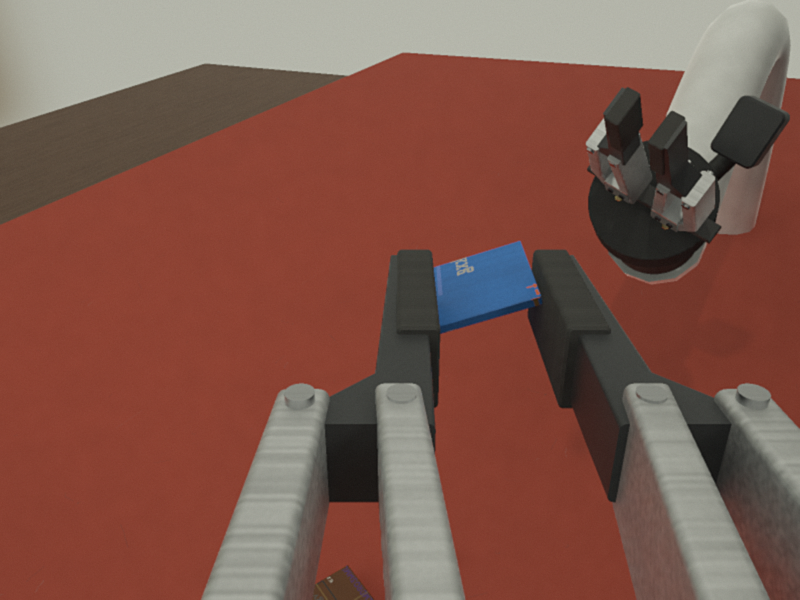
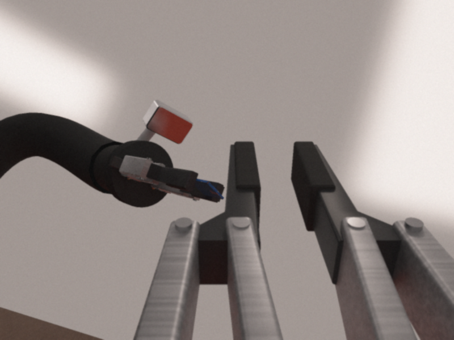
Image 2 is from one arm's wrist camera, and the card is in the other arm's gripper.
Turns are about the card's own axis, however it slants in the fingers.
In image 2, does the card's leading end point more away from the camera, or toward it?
toward
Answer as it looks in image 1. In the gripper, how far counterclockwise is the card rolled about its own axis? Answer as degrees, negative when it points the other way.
+19
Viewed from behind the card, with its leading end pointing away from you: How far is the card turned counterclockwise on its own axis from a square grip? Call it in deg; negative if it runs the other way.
+19
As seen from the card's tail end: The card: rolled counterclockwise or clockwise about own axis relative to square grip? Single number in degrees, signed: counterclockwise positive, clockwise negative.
+19
